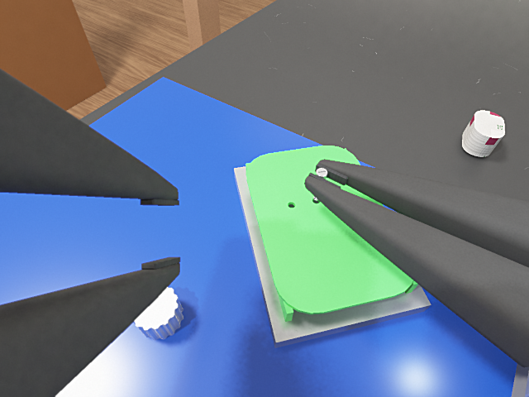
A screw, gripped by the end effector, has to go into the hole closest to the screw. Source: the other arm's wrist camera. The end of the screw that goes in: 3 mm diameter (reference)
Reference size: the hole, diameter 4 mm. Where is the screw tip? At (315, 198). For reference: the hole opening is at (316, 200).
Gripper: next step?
It's lined up and straight, so slide it straight in.

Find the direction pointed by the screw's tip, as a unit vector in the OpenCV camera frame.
[-0.03, 0.61, 0.79]

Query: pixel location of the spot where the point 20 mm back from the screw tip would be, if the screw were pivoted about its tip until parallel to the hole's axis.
(321, 172)

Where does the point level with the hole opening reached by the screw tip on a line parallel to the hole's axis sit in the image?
(315, 200)
